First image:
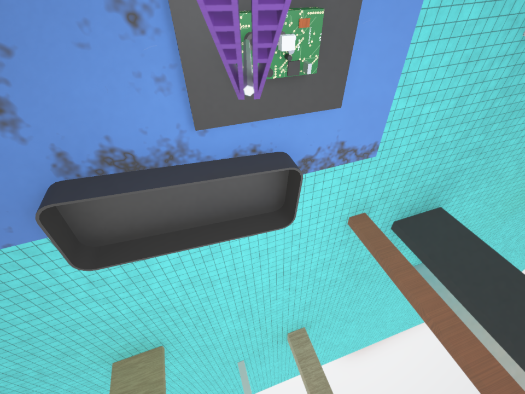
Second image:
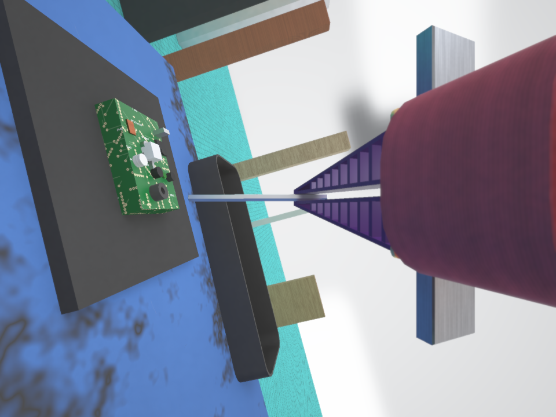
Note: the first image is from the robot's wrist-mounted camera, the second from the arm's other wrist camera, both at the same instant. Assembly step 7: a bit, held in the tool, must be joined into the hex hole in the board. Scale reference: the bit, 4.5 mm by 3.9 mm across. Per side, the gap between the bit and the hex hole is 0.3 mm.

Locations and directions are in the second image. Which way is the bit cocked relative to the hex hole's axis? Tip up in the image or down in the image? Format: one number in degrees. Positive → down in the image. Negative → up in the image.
-15
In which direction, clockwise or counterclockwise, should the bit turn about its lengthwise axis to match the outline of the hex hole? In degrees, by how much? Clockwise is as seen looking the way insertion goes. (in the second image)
Can't tell exactly from this view: somewhere between 33 deg clockwise and 0 deg. I'd look again from closer, or from another side.
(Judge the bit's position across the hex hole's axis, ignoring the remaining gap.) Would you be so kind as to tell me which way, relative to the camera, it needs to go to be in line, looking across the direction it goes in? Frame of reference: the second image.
Away from the camera
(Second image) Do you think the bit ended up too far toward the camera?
Yes
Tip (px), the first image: (246, 42)
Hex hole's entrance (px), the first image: (253, 42)
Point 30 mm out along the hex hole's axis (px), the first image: (267, 51)
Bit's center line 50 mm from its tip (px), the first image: (247, 65)
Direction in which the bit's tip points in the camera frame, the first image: [-0.06, -0.68, 0.73]
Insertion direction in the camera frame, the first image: [-0.31, -0.63, 0.71]
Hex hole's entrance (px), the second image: (163, 190)
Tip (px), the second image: (189, 198)
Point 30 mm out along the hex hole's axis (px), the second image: (207, 177)
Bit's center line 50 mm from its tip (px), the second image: (269, 197)
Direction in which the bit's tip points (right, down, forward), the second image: [-1.00, 0.00, 0.10]
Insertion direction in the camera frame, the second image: [-0.96, 0.26, 0.11]
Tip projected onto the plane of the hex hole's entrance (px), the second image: (164, 205)
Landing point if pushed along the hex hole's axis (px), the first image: (240, 38)
